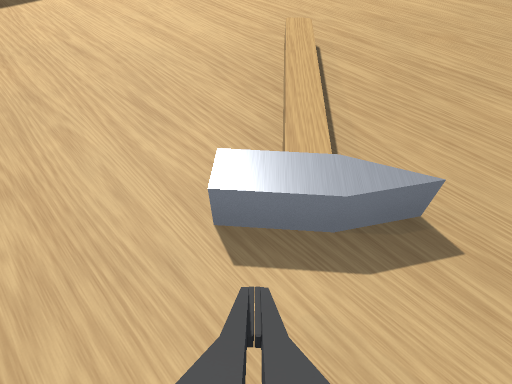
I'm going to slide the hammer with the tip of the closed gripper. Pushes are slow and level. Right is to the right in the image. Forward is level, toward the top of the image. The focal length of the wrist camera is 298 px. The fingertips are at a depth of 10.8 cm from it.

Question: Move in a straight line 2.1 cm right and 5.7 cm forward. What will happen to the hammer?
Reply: It slides along with almost no turn.
